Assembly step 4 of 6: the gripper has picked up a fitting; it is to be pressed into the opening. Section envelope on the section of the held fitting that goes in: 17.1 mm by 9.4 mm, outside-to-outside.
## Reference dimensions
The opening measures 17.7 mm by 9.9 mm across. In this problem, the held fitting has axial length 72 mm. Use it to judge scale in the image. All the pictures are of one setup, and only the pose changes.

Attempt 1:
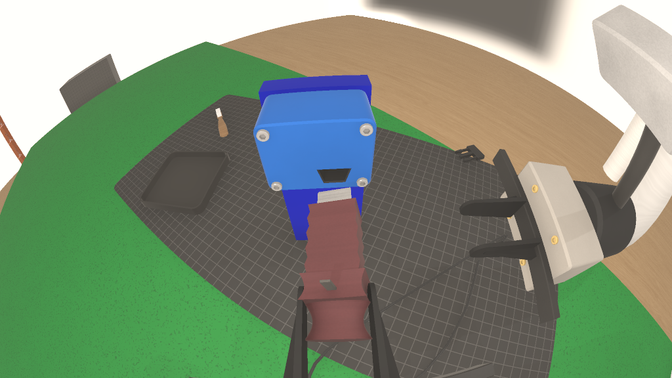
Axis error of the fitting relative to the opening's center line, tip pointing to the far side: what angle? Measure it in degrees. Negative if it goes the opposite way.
-2.2
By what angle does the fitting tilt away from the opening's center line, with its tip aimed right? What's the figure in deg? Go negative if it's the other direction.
2.1
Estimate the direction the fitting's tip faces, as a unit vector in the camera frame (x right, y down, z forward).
[0.00, -0.76, 0.64]
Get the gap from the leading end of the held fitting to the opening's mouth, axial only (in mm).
18 mm

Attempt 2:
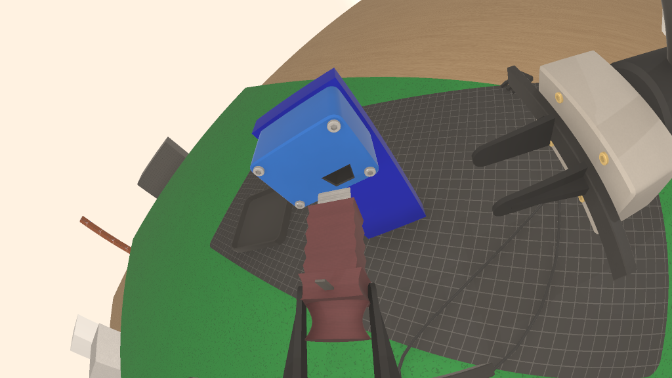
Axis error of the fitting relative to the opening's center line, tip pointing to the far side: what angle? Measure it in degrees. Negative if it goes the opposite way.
-1.7
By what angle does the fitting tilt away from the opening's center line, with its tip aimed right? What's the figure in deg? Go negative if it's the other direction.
2.7
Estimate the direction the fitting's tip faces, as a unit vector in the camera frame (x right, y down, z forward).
[0.01, -0.76, 0.65]
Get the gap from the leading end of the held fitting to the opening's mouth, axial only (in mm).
18 mm

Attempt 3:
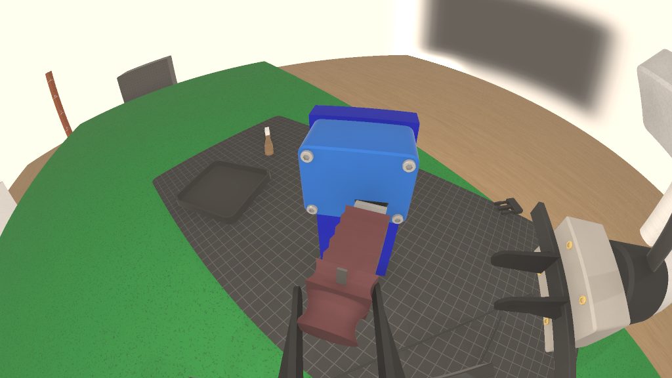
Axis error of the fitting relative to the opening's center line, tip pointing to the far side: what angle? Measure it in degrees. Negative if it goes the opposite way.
0.5
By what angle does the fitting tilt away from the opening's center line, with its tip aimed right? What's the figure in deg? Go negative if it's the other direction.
9.0
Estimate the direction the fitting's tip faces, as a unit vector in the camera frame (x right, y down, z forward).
[0.33, -0.60, 0.73]
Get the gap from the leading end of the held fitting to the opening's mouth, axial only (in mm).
6 mm

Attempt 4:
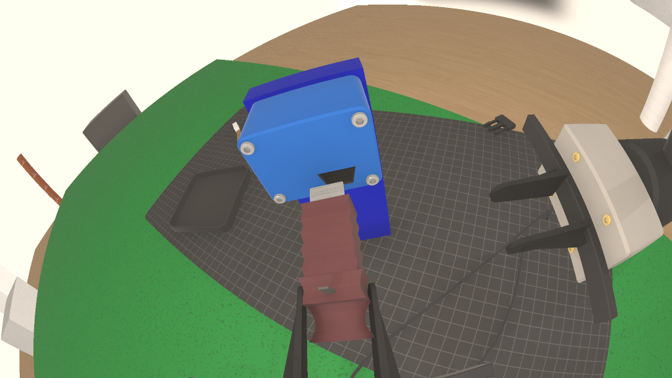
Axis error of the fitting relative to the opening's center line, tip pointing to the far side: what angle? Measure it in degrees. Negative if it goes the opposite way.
-7.7
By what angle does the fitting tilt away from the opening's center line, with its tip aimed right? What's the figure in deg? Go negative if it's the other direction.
-1.7
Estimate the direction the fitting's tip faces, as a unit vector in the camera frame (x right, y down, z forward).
[-0.08, -0.83, 0.56]
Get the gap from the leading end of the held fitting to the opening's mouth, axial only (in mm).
5 mm

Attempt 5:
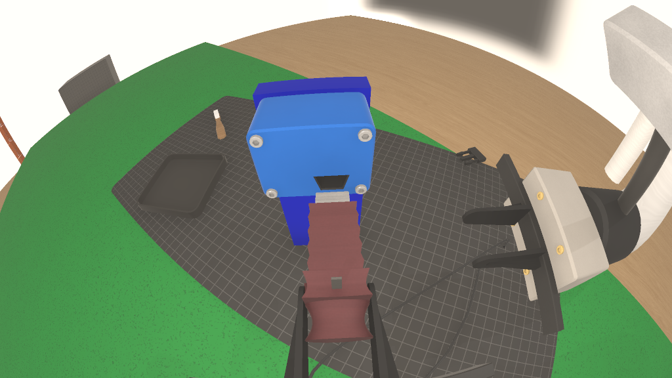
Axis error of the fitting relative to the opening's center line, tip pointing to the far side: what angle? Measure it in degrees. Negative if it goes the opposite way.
0.0
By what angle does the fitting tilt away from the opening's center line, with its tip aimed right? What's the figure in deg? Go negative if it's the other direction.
0.0
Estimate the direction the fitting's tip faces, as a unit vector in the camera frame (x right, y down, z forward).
[-0.04, -0.74, 0.68]
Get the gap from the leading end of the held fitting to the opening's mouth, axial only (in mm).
11 mm

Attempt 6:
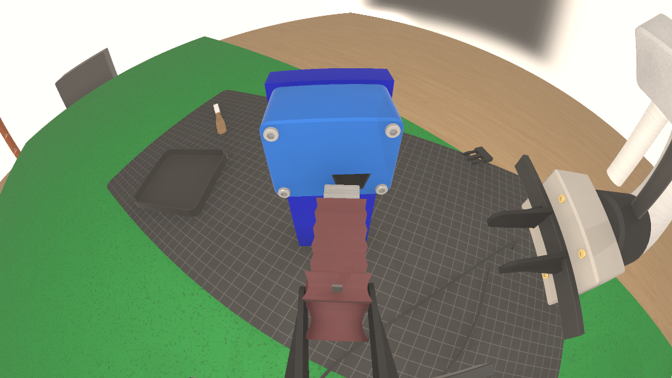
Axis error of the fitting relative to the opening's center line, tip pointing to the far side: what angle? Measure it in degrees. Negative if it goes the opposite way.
-6.5
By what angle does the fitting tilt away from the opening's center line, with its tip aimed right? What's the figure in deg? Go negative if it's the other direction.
5.8
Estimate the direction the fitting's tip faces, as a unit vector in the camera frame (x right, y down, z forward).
[0.05, -0.82, 0.57]
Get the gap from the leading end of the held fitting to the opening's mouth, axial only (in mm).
3 mm

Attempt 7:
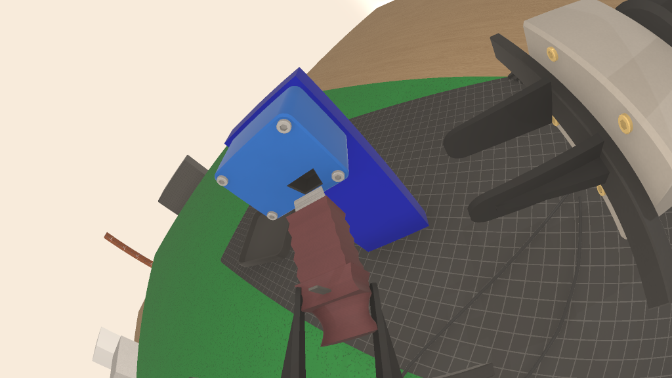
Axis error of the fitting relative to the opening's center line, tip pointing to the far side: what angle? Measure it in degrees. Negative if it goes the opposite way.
-3.2
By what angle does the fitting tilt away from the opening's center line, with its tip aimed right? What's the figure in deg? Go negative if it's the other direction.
-15.3
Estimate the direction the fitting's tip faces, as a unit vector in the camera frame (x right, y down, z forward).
[-0.25, -0.74, 0.63]
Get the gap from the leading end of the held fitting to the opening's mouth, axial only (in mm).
7 mm

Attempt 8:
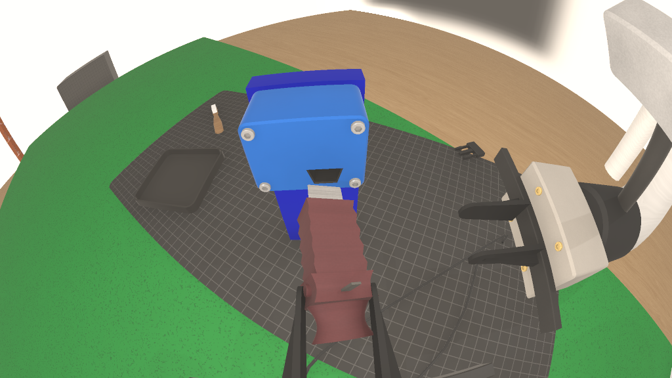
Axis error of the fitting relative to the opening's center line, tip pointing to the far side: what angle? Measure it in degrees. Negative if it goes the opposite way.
-6.0
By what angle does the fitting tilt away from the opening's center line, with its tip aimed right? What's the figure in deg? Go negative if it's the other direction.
-6.2
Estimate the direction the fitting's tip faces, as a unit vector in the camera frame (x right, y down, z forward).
[-0.14, -0.81, 0.57]
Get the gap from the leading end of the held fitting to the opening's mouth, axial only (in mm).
13 mm
